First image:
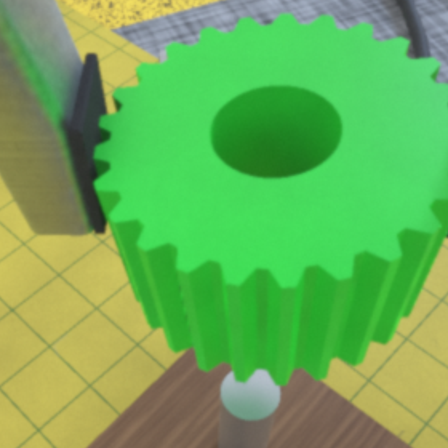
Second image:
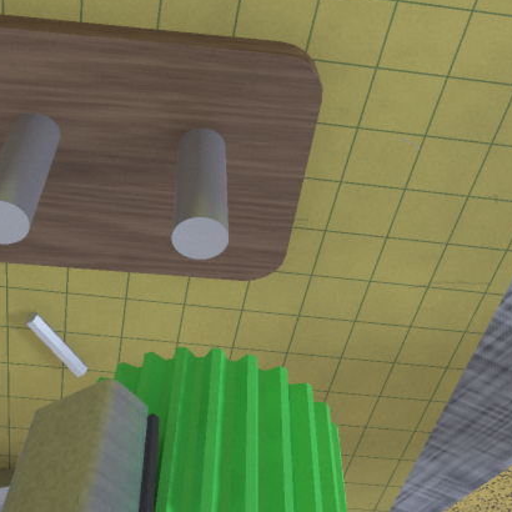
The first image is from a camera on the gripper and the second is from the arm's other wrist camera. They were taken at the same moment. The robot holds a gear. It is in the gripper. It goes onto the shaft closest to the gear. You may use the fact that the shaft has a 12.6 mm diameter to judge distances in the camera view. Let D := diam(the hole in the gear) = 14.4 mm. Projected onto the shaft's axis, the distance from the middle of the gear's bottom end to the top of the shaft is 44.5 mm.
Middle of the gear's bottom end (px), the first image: (271,254)
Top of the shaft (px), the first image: (250,392)
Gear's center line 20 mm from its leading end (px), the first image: (274,148)
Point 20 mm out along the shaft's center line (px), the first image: (257,346)
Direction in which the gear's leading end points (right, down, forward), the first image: [0.12, 0.47, 0.87]
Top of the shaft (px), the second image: (200,238)
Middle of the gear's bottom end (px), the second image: (206,437)
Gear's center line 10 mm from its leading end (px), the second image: (201,504)
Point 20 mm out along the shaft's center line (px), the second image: (199,314)
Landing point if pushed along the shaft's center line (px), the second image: (207,235)
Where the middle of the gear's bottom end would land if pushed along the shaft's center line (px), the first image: (250,384)
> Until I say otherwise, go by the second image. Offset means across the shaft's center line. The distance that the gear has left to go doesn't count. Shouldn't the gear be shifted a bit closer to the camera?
No
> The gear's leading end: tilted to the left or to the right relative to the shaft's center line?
Right
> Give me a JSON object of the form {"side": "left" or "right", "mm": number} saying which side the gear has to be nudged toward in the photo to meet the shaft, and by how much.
{"side": "left", "mm": 2}
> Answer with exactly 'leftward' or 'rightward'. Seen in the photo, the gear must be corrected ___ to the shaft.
leftward
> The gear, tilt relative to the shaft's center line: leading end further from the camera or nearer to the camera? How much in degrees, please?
Further, 2.9°
